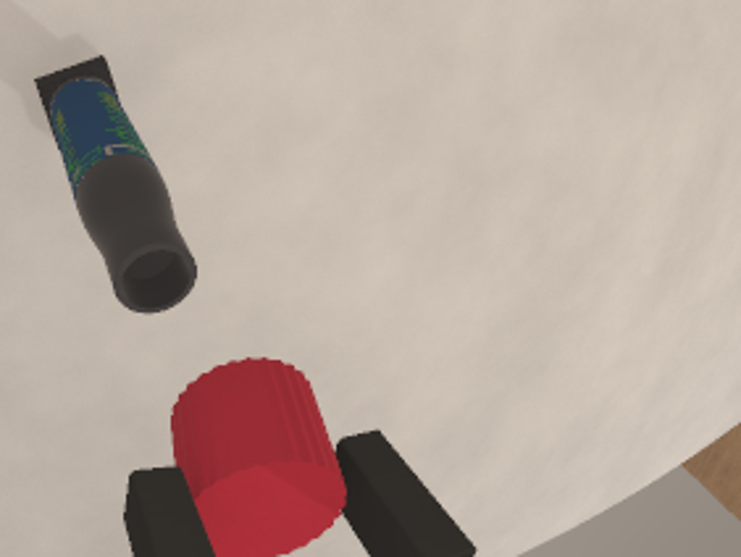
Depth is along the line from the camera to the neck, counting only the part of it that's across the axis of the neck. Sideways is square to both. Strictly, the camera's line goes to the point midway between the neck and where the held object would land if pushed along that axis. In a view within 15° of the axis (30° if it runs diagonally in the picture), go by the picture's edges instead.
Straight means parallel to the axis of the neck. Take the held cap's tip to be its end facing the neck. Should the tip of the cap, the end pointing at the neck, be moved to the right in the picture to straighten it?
No
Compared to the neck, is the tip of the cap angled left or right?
Right.
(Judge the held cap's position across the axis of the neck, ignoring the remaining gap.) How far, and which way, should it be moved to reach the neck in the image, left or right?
5 mm left
